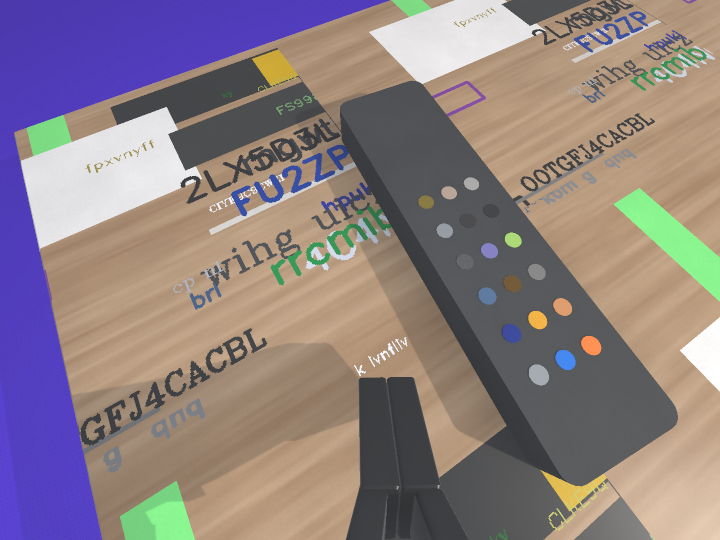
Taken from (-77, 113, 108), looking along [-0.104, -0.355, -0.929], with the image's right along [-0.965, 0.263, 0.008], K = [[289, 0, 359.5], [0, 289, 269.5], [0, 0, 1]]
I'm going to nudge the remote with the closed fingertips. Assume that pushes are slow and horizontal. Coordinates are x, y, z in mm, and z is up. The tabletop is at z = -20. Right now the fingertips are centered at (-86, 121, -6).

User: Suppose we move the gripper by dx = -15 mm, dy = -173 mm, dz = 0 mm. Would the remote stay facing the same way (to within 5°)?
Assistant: Yes.

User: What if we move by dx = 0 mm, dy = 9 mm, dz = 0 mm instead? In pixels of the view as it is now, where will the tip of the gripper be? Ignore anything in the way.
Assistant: (393, 427)

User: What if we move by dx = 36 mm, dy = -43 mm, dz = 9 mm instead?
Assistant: (261, 307)

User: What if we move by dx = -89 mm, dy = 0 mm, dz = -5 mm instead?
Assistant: (593, 336)

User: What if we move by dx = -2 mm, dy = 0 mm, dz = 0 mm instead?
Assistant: (390, 398)

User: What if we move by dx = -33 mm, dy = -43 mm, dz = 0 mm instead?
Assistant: (429, 272)

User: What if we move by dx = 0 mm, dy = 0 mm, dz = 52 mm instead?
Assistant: (409, 413)
